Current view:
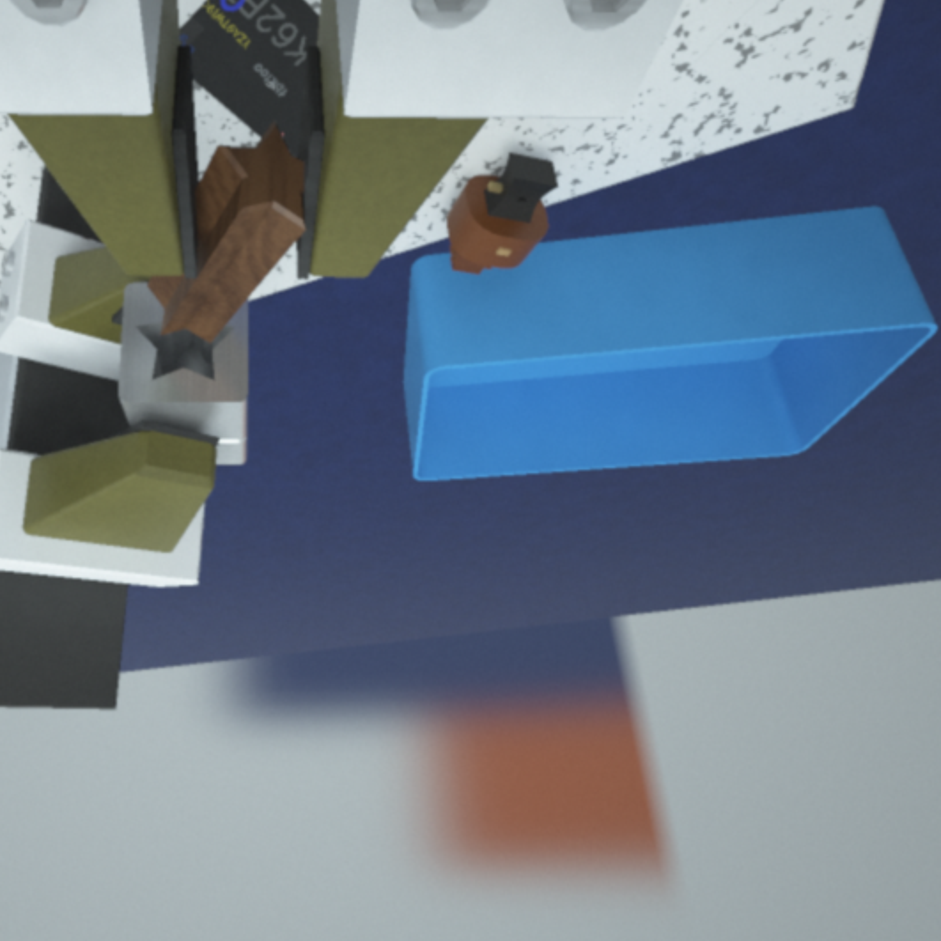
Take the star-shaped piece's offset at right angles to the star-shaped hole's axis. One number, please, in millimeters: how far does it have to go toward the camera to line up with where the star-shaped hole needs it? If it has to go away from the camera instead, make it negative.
+3 mm
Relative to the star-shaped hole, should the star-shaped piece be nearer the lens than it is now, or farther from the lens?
Nearer
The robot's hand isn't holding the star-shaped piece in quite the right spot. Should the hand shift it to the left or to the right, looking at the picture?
It should shift it to the left.
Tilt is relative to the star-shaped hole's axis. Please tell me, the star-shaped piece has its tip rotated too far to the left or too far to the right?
Too far to the left.
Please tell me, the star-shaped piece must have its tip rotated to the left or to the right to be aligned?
To the right.
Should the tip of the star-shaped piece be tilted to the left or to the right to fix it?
The tip should be tilted to the right.
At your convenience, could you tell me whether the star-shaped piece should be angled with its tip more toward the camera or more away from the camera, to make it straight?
Toward
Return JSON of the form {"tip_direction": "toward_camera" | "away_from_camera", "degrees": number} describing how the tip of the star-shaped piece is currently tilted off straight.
{"tip_direction": "away_from_camera", "degrees": 11}
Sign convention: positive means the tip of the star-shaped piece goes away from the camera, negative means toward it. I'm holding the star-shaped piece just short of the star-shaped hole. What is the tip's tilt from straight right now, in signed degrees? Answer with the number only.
11
